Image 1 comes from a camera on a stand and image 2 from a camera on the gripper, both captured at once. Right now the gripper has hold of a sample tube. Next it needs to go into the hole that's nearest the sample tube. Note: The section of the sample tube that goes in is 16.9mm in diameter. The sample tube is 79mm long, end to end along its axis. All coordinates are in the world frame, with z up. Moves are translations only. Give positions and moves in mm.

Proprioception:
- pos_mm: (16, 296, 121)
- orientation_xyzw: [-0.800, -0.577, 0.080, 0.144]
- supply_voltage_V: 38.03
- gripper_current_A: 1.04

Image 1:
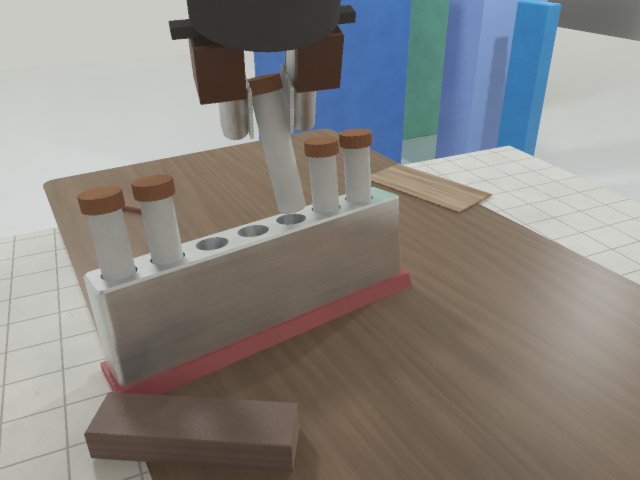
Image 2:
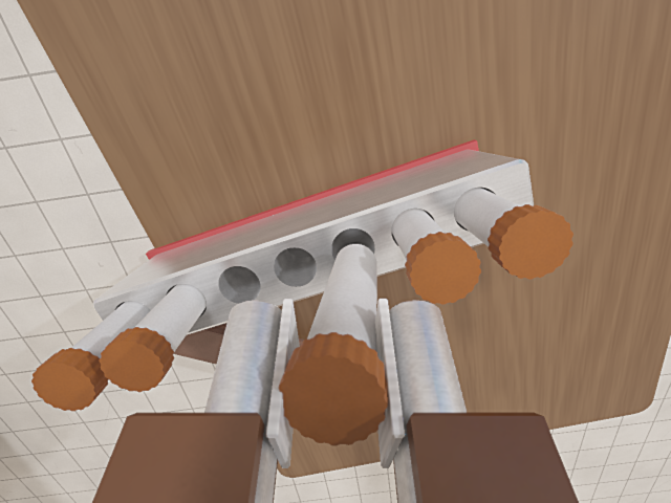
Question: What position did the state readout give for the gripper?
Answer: (16, 296, 121)
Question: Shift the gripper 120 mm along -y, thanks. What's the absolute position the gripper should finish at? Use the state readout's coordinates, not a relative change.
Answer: (16, 176, 121)
